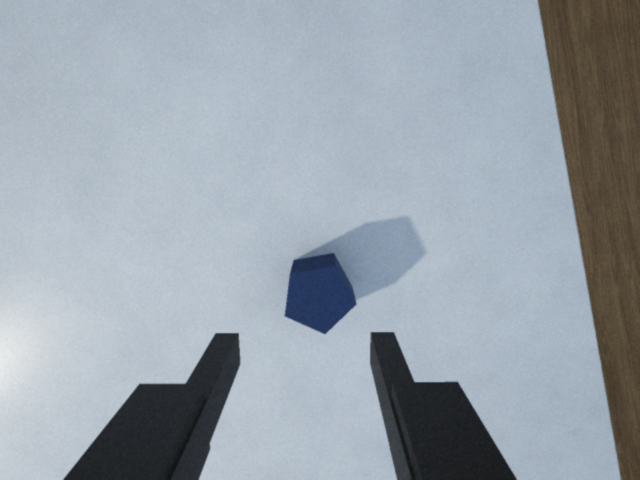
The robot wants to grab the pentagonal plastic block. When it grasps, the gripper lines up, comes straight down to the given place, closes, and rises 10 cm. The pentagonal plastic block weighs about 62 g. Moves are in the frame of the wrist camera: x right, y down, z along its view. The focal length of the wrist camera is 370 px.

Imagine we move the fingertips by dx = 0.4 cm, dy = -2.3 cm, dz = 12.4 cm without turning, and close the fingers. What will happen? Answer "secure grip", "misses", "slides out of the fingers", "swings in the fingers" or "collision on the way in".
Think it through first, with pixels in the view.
Open fingertips: [281, 268] and [353, 268]
Their height above the table: 2.2 cm
Way in: clear.
The fingers overlap it by 1.4 cm from their tips.
Width at the pads: 4.0 cm
Once gripped, the pads press on it about 20° from head-on.
Weight: about 62 g
Center of mass: [318, 290], 2.0 cm horizontally from the middle of where it's gripped
The pads can hold that.
Answer: secure grip
